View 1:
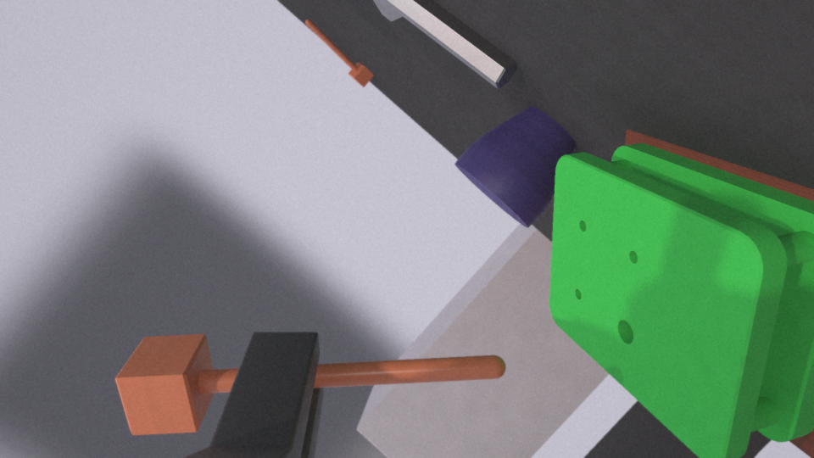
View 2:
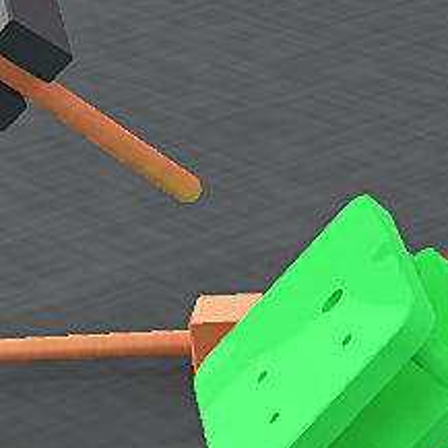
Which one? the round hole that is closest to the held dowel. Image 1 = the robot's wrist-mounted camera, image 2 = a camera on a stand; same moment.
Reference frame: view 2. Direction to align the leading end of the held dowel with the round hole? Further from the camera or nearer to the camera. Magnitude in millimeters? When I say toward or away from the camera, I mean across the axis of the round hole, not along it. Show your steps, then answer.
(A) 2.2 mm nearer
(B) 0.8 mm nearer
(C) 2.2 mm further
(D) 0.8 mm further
View 2: tip at [196, 195], round hole at [332, 300]
View 1: tip at [505, 366], round hole at [625, 332]
Let g be the gap along the axis, d the offset away from view 2's camera, and s the offset downward in view 2
s ≈ 0.4 mm
In view 2 it looks 27.0 mm out along the axis: 0.94 g + 0.34 d = 27.0
In view 1 it looks 22.3 mm out along the axis: 0.84 g - 0.48 d - 0.25 s = 22.3
Solving: g = 27.9 mm, d = 2.2 mm
So: A

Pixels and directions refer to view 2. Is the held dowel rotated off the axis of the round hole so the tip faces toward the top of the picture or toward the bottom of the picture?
up

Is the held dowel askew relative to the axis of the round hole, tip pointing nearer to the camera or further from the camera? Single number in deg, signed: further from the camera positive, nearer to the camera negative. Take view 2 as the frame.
17
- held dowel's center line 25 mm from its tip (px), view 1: [371, 373]
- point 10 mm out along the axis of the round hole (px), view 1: [582, 342]
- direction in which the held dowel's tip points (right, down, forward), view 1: [1.00, -0.05, 0.00]
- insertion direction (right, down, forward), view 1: [0.95, -0.17, 0.27]
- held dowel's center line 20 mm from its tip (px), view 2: [104, 133]
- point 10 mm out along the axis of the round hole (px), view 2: [286, 263]
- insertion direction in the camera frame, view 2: [0.69, 0.59, 0.41]
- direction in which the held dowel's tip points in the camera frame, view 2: [0.60, 0.46, 0.66]
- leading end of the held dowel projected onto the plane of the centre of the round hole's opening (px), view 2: [327, 299]
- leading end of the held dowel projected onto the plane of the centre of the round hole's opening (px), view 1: [632, 333]

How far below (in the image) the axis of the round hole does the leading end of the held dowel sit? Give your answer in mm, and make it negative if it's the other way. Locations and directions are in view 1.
0.7

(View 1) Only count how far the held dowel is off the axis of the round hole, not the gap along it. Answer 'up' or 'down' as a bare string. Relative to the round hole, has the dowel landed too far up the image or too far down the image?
down
